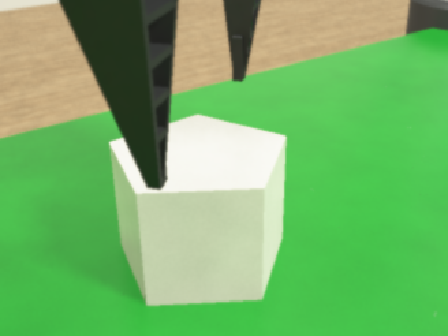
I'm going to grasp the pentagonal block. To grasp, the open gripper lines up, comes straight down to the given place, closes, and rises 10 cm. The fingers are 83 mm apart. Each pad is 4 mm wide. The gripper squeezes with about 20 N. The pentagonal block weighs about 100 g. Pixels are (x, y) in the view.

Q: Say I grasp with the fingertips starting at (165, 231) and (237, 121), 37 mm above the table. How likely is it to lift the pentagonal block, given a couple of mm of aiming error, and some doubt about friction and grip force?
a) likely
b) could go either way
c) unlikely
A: a
